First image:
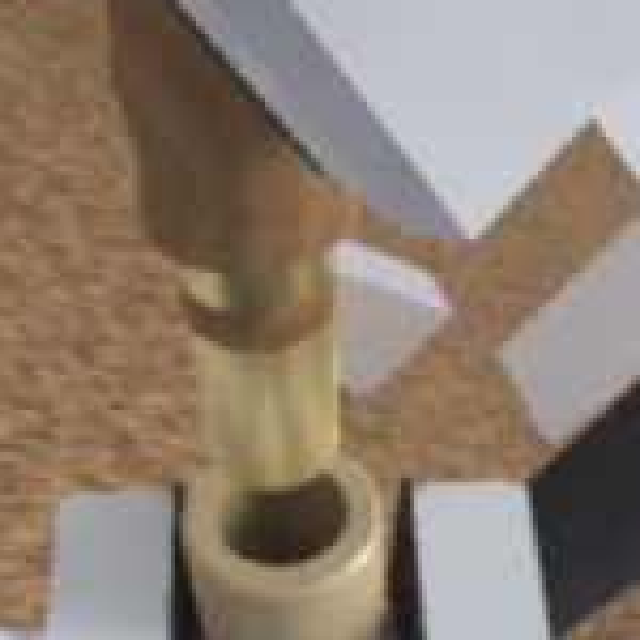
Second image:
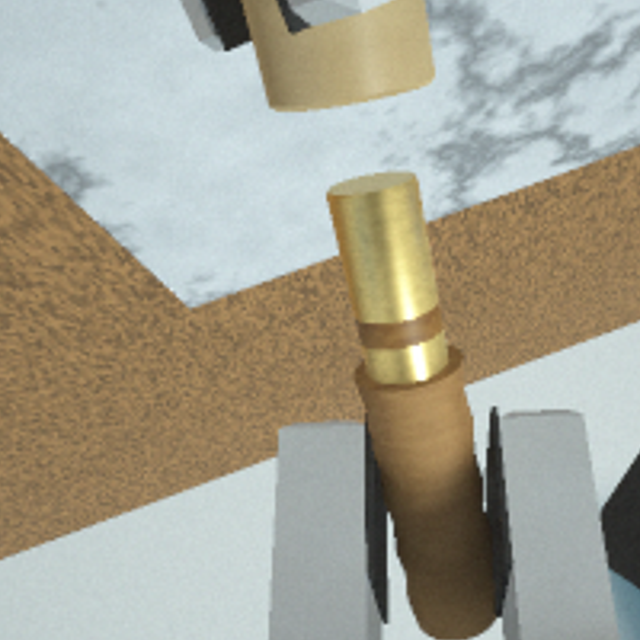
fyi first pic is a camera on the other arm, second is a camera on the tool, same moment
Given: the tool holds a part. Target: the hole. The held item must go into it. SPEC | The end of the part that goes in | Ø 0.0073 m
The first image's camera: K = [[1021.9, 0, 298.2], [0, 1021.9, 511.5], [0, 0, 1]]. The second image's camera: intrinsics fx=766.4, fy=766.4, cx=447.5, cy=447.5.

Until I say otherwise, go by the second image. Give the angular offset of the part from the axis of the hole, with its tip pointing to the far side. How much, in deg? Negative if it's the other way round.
0

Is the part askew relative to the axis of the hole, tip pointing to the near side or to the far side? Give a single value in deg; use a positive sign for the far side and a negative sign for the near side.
0
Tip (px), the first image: (273, 443)
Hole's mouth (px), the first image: (281, 511)
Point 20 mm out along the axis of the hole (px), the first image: (253, 238)
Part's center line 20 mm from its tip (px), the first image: (240, 113)
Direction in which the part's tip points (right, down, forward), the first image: [0.05, 0.62, 0.78]
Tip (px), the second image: (371, 182)
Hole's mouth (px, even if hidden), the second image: (353, 95)
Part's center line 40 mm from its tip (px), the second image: (451, 576)
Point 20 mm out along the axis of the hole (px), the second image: (403, 345)
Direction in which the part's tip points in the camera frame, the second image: [-0.16, -0.85, -0.51]
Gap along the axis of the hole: 6.2 mm
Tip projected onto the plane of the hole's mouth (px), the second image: (353, 95)
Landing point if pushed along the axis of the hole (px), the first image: (281, 512)
